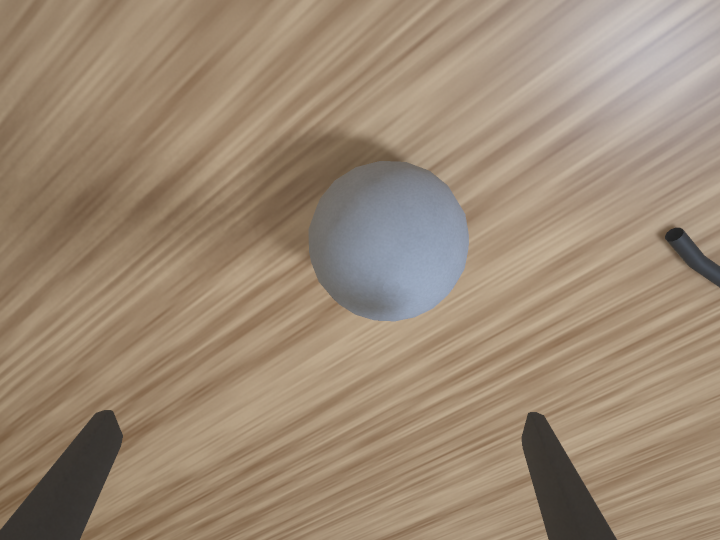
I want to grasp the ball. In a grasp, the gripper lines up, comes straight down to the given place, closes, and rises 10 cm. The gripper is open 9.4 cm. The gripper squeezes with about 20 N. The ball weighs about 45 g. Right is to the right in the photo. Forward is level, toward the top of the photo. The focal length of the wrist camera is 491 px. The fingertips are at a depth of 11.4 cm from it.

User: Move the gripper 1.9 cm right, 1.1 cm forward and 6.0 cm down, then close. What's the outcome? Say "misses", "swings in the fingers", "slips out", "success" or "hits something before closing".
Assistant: success
